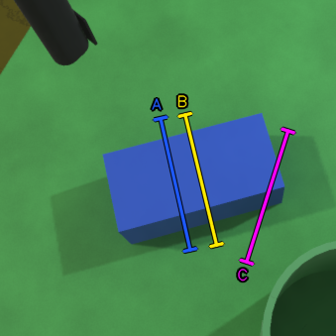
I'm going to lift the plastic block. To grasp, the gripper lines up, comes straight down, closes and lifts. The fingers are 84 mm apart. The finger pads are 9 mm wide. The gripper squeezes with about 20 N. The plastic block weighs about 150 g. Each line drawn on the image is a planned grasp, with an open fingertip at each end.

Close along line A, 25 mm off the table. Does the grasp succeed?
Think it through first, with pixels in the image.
Open fingertips: (160, 118) and (190, 249)
Way in: clear.
The fingers overlap it by 12 mm from their tips.
Width at the pads: 47 mm
Once gripped, the pads press on it head-on.
Weight: about 150 g
Center of mass: (195, 179), 12 mm horizontally from the middle of where it's gripped
The pads can hold that.
Answer: Yes
